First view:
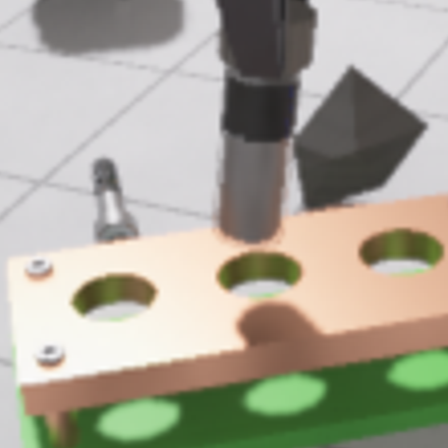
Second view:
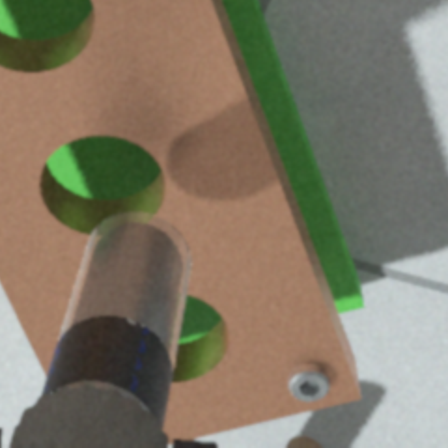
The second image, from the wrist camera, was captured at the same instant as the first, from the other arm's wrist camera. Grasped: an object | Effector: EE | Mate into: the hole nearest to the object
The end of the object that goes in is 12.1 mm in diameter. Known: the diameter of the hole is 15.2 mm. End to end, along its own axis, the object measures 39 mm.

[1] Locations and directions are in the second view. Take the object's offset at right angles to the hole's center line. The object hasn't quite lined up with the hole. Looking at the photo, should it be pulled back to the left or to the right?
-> It should be pulled back to the left.
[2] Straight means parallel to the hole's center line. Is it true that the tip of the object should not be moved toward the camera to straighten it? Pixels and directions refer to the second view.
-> No
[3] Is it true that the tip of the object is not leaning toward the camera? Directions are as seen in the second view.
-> Yes
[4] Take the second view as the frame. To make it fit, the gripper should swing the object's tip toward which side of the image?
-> Left
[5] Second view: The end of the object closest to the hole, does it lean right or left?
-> It leans right.
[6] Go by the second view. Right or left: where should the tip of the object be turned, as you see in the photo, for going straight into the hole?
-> left
